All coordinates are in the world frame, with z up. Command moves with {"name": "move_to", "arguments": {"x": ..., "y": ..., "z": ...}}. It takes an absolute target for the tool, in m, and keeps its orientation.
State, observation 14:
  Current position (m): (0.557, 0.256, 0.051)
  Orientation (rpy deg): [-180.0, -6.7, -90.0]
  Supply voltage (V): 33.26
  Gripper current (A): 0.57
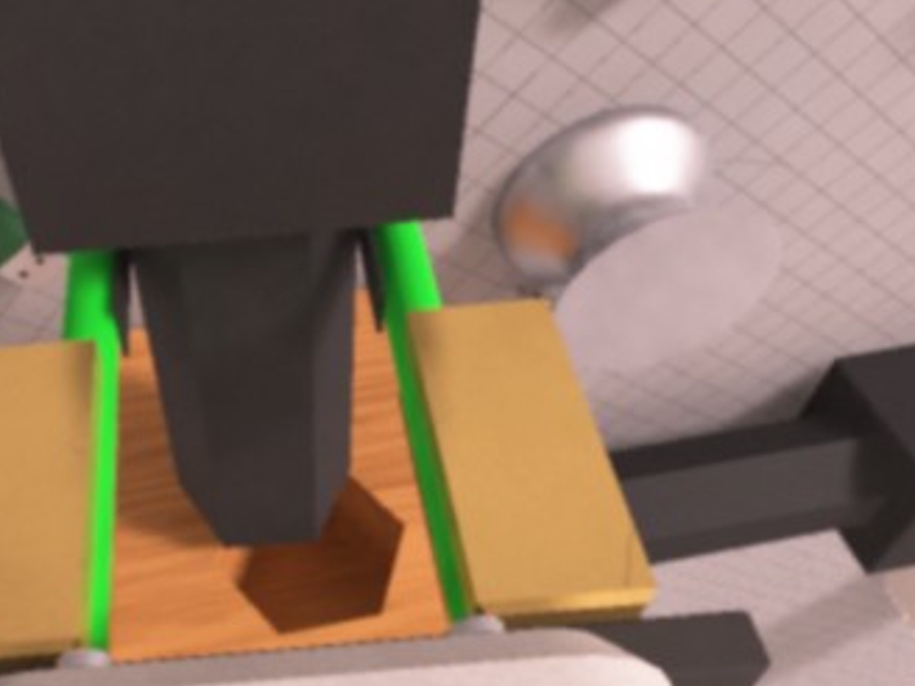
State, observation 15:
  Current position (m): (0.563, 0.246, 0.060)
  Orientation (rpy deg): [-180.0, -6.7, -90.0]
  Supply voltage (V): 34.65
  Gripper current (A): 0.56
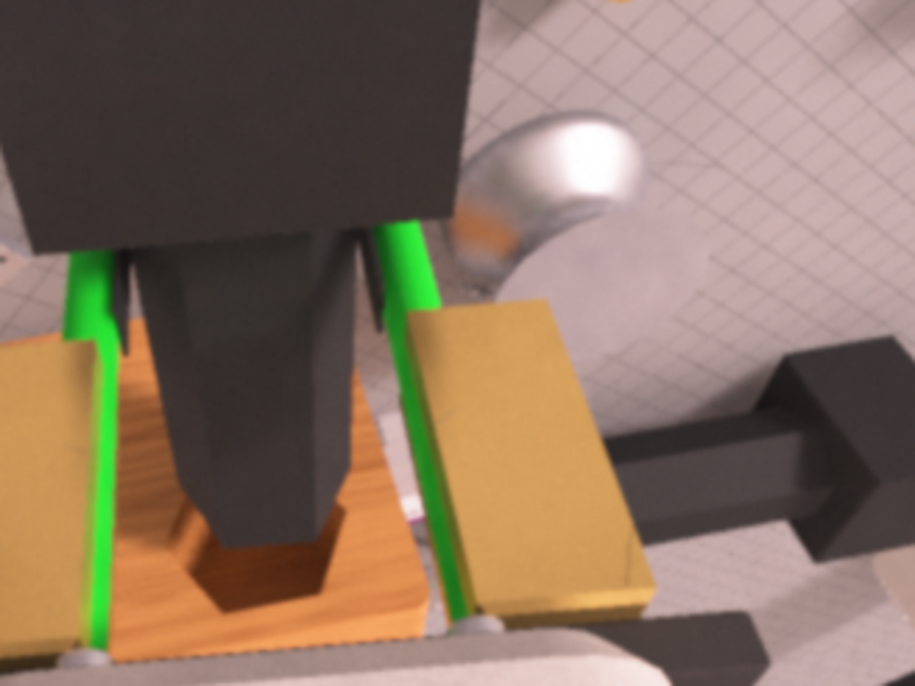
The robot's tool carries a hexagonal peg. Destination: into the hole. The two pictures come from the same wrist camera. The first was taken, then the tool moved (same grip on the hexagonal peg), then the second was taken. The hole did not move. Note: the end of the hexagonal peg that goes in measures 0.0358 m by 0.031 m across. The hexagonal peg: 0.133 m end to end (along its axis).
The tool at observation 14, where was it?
(0.557, 0.256, 0.051)

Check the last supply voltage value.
34.65 V
